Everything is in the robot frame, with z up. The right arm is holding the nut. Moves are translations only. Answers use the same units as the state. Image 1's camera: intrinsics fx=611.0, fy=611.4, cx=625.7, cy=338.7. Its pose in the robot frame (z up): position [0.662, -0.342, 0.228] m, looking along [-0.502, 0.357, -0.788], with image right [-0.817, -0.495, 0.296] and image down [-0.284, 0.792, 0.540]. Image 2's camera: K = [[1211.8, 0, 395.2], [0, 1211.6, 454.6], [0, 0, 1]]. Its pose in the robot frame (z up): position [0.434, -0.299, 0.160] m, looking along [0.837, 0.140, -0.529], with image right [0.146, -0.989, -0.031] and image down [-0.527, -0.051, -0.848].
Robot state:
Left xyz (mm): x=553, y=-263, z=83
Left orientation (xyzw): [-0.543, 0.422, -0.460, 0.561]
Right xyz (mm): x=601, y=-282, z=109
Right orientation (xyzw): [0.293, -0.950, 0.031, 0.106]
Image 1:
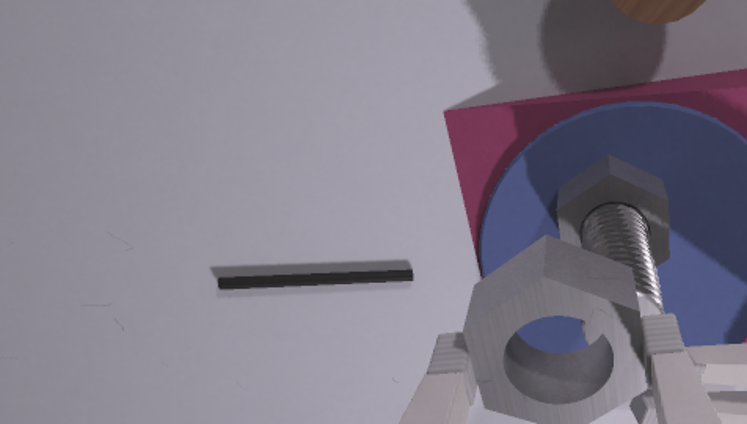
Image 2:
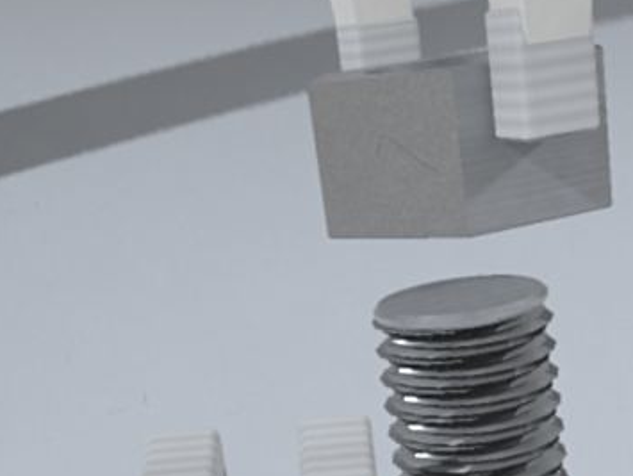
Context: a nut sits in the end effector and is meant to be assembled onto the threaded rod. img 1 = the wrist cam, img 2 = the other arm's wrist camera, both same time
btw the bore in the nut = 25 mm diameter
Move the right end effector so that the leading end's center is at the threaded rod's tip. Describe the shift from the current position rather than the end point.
x=-21, y=-1, z=-4
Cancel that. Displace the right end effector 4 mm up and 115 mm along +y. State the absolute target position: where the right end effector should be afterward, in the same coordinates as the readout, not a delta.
x=601, y=-167, z=113
